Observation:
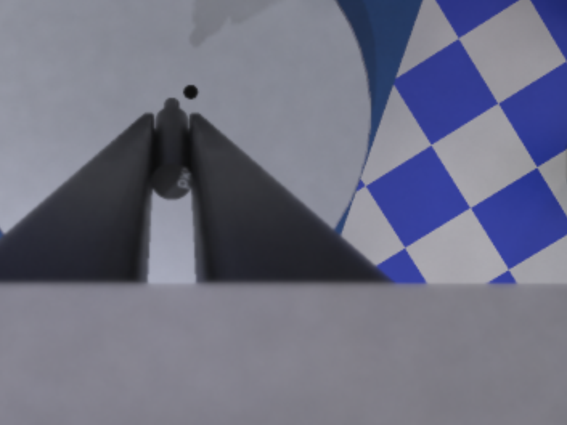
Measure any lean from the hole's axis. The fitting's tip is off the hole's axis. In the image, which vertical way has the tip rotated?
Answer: Up
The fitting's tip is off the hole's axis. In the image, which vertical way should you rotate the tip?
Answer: Down
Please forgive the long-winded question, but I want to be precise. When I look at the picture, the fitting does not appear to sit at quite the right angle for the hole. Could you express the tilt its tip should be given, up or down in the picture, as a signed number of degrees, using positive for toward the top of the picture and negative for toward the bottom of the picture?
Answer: -16°
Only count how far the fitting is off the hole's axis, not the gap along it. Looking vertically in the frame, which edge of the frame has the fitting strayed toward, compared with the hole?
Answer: The bottom edge
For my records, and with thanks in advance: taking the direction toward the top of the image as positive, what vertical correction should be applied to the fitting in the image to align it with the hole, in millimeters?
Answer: +2.0 mm
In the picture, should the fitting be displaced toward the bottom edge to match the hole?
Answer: No
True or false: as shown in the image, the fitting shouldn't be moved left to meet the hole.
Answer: True
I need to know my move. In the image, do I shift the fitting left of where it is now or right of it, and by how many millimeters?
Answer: Right of it, 5.4 mm
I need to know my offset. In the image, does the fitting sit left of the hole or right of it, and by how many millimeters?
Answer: Left of it, 5.4 mm
